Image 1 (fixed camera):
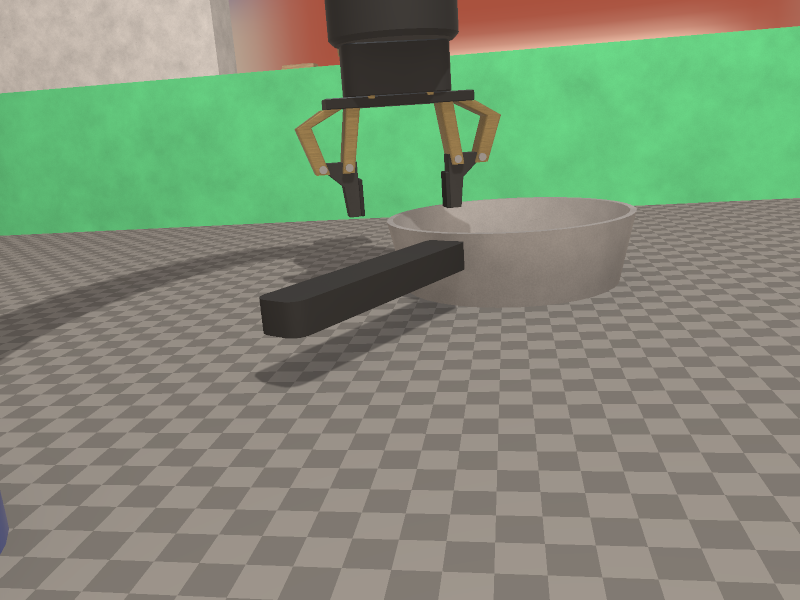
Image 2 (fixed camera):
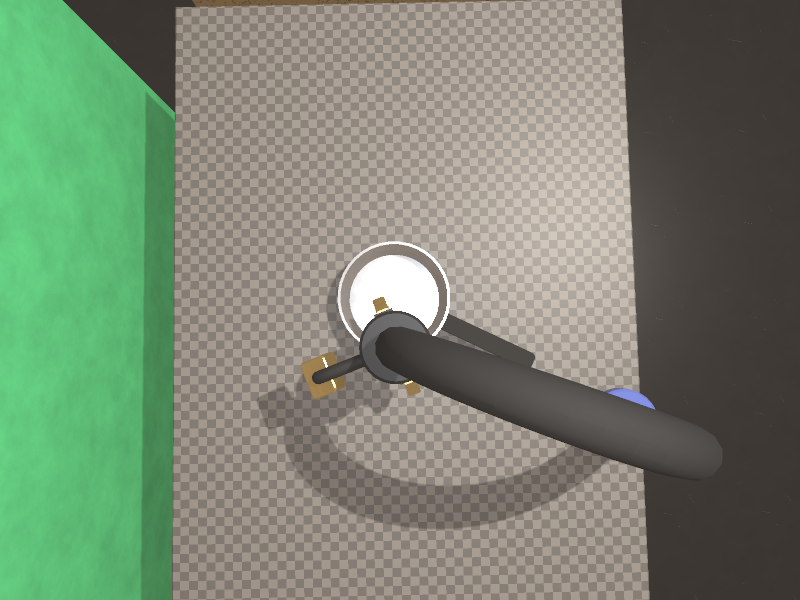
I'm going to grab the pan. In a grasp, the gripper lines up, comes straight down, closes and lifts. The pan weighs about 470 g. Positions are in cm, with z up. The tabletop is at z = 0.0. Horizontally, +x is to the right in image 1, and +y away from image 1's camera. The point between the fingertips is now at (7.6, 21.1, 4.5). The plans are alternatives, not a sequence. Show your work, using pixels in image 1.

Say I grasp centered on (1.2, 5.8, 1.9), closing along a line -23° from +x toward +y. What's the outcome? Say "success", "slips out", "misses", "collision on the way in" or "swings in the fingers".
Open fingertips: (201, 331) and (305, 339)
Their height above the table: 1.9 cm
Way in: a finger hits the pan at (298, 300).
Answer: collision on the way in

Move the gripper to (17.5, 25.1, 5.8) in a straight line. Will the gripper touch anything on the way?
Path of the gripper's tip: (404, 211) to (554, 173)
Height above the table: 4.5 cm to 5.8 cm
Nothing is in the way.
Answer: No.
